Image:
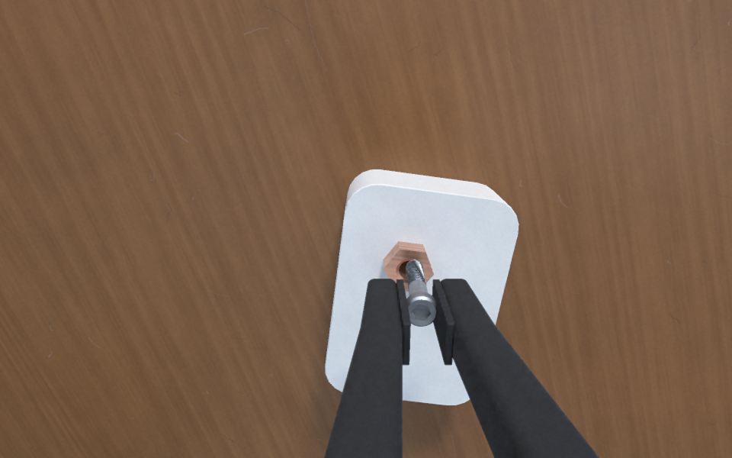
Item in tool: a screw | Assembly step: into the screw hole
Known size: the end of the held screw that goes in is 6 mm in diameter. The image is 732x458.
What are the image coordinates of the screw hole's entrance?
[409, 271]

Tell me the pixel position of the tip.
[414, 267]

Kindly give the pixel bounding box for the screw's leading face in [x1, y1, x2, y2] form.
[405, 259, 422, 275]

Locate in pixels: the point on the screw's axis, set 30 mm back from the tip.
[420, 304]

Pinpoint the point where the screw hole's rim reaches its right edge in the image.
[418, 269]

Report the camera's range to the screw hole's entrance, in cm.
17.3 cm

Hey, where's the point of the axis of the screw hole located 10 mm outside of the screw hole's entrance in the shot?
[411, 283]

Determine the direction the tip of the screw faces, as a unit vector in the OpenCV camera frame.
[0.04, -0.28, 0.96]

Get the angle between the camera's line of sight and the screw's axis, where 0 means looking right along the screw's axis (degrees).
21°

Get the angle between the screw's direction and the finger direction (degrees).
3°

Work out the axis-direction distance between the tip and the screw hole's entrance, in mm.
3 mm

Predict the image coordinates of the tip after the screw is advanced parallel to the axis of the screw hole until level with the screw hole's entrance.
[413, 264]

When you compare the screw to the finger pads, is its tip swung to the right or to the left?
Right

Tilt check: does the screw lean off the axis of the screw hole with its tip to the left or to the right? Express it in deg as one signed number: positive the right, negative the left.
2

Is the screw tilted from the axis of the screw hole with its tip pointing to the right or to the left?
Right

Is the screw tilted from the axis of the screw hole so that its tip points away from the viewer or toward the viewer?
Away

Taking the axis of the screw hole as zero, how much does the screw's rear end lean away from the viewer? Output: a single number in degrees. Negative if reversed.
-2

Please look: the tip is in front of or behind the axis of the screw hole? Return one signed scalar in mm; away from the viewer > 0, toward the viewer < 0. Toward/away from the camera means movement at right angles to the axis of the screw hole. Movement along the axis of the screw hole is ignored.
-2

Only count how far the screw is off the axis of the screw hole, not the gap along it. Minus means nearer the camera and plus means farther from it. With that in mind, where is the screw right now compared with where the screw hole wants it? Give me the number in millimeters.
-2 mm
